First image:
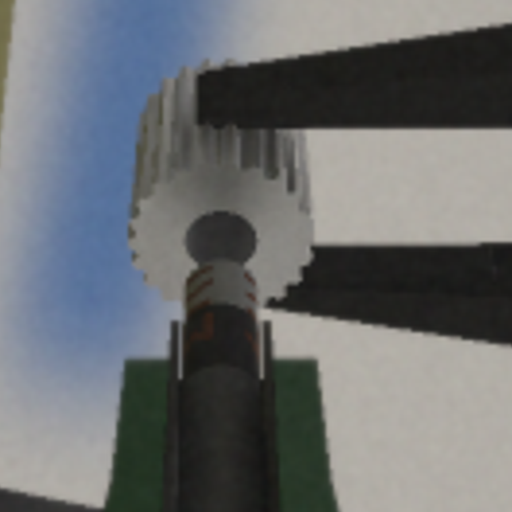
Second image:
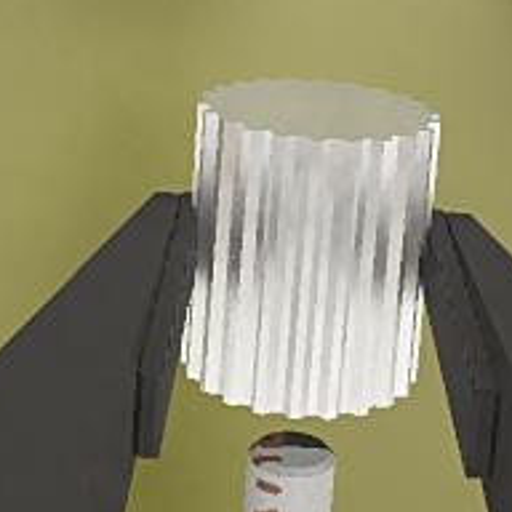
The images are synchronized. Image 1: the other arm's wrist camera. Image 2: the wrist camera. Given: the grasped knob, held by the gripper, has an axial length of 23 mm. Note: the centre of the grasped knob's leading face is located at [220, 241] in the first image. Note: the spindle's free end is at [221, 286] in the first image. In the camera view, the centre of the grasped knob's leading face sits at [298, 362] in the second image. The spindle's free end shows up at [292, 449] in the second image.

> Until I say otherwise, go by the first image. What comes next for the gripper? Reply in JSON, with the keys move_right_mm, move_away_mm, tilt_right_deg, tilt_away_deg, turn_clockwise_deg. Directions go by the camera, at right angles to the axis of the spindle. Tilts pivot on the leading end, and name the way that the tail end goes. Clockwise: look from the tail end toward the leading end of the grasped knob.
{"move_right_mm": 0.0, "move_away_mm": 0.1, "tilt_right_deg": 0, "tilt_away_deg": 0, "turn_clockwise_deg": 0}
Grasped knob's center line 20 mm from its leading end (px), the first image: [221, 148]
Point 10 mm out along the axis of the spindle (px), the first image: [221, 233]
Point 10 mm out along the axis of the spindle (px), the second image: [302, 344]
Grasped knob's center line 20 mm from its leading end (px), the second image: [316, 146]
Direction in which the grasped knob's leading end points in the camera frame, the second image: [-0.08, 0.99, 0.15]
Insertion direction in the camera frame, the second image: [-0.09, 0.99, 0.14]
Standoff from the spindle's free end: 8.2 mm
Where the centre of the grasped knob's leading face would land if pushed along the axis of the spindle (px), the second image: [291, 449]
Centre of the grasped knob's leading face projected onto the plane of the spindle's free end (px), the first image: [220, 285]
